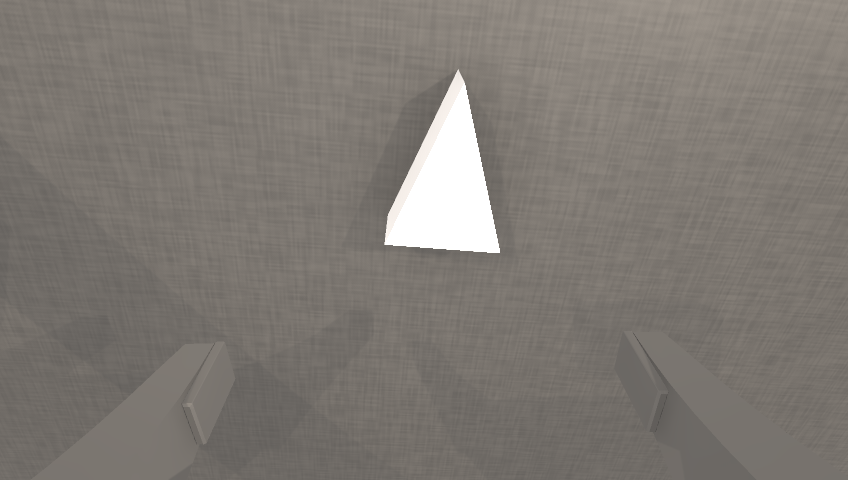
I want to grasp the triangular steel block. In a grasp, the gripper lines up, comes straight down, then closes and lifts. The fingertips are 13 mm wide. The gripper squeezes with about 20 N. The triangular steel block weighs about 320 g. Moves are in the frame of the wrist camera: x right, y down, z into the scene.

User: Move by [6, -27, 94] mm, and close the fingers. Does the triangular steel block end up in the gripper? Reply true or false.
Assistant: false

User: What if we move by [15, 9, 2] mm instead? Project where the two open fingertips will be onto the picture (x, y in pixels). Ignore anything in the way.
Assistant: [292, 390] and [670, 380]

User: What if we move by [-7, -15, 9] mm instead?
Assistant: [219, 295] and [578, 286]

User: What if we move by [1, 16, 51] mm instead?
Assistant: [291, 368] and [561, 361]
